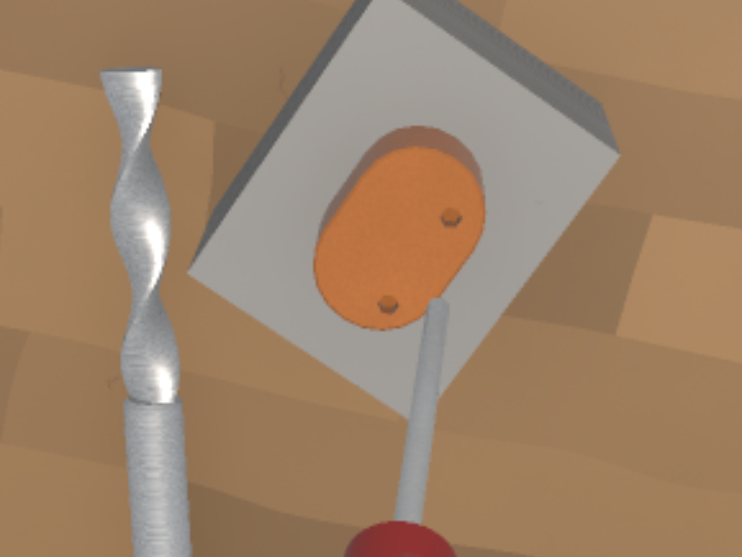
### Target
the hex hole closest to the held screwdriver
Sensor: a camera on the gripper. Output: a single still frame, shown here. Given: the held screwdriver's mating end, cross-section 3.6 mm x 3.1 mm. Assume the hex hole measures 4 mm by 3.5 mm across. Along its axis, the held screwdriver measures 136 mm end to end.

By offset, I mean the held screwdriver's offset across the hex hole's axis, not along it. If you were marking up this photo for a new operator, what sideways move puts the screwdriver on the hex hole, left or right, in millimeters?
Right, 2.2 mm
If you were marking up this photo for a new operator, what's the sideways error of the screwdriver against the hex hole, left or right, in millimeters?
Left, 2.2 mm
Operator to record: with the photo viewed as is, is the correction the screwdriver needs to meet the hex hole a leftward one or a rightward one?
Rightward
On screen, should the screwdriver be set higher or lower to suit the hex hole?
lower
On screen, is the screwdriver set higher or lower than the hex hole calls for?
higher
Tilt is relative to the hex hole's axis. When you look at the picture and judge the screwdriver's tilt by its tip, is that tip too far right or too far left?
The tip is too far right.
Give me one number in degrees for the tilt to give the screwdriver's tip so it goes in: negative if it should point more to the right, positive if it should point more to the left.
+4°
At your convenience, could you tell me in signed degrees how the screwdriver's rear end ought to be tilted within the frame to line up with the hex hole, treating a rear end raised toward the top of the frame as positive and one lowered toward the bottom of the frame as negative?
+14°
